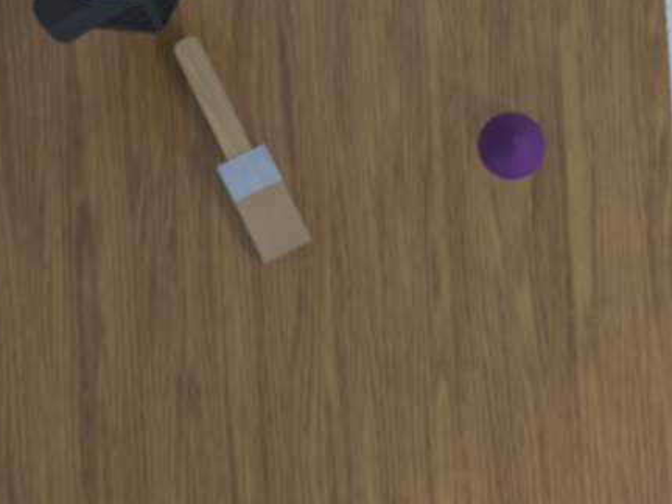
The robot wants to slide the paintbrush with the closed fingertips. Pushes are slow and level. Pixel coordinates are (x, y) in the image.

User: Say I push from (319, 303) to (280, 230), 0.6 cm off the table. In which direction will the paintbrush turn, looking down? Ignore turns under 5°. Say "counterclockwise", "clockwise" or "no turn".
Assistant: no turn
